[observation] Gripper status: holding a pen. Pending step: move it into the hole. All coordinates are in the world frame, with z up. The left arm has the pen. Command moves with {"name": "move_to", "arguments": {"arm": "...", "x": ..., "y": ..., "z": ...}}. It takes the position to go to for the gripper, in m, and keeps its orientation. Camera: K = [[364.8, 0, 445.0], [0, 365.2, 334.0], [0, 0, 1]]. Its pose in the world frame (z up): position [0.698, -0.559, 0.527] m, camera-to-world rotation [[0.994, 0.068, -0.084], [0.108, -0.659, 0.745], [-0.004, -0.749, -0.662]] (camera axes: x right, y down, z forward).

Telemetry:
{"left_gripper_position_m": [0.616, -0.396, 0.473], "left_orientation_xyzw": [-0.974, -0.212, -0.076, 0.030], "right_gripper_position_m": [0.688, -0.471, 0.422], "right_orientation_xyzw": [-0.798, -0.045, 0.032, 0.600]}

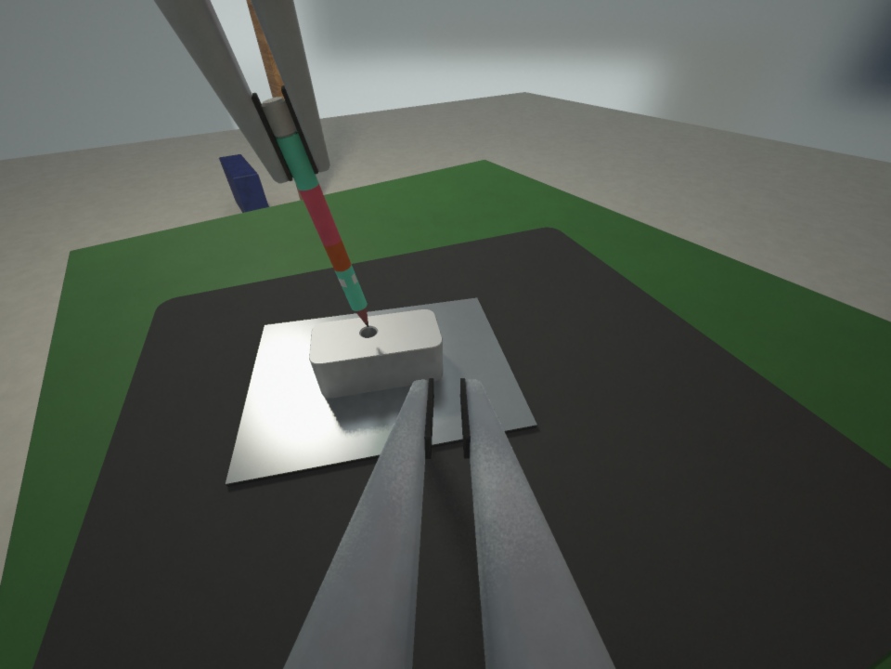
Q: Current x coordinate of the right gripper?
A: 0.688
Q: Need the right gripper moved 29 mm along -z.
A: {"name": "move_to", "arguments": {"arm": "right", "x": 0.688, "y": -0.471, "z": 0.393}}
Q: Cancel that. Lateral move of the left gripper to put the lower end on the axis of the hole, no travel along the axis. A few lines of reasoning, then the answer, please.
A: Now at [0.616, -0.396, 0.473]
Move by [-0.003, 0.006, 0.000]
x: 0.616 - 0.003 = 0.613
y: -0.396 + 0.006 = -0.390
z: 0.473 + 0.000 = 0.473
Answer: {"name": "move_to", "arguments": {"arm": "left", "x": 0.613, "y": -0.390, "z": 0.473}}
